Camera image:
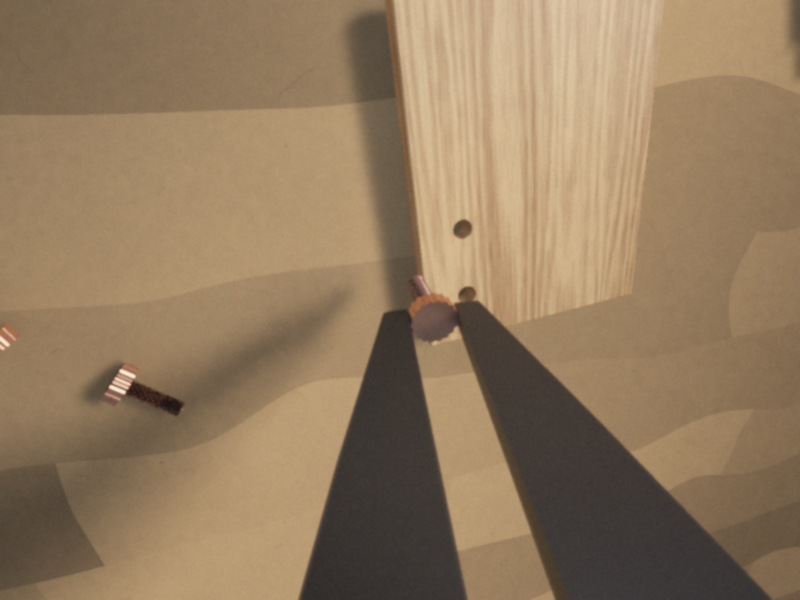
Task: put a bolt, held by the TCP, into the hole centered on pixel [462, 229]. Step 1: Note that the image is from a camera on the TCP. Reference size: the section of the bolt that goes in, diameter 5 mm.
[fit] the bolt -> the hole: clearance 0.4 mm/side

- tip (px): [416, 283]
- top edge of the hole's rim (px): [463, 220]
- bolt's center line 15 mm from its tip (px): [429, 310]
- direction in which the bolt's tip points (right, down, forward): [-0.19, -0.49, 0.85]
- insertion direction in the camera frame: [-0.27, -0.39, 0.88]
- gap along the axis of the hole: 8.4 mm
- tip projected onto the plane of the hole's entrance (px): [408, 273]
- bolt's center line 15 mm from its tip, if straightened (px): [434, 304]

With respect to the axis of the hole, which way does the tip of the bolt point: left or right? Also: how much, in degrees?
5 degrees right

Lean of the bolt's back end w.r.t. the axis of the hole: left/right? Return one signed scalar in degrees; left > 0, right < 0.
5

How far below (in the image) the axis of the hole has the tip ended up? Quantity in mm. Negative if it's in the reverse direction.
11.9

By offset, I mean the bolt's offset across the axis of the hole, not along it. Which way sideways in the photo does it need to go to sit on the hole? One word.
right

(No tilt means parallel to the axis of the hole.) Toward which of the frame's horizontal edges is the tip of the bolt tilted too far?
Toward the top edge

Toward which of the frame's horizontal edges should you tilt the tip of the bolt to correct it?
Toward the bottom edge
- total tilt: 8 degrees
